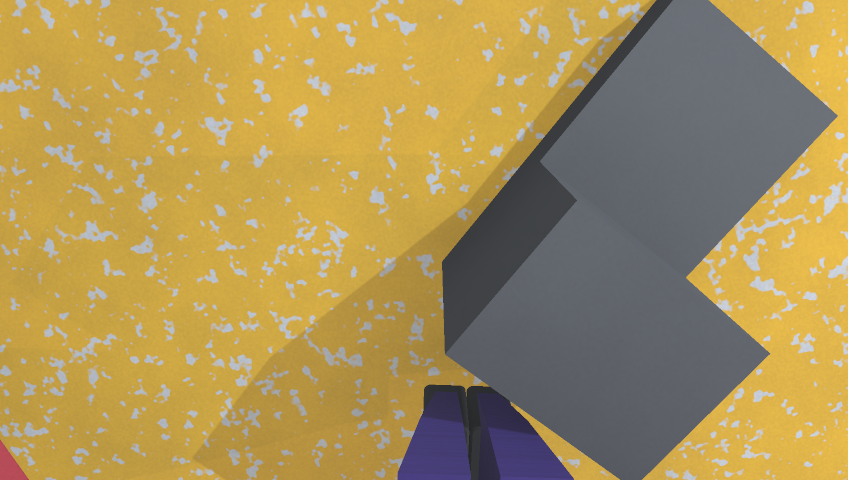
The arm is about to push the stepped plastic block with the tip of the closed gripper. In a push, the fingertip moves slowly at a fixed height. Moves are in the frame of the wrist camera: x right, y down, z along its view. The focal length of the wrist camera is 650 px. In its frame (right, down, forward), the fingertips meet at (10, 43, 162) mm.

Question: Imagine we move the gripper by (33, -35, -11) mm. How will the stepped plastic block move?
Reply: It slides, and turns counterclockwise by about 20° (seen from above).

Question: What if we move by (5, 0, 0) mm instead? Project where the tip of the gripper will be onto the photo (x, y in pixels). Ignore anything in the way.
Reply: (484, 413)
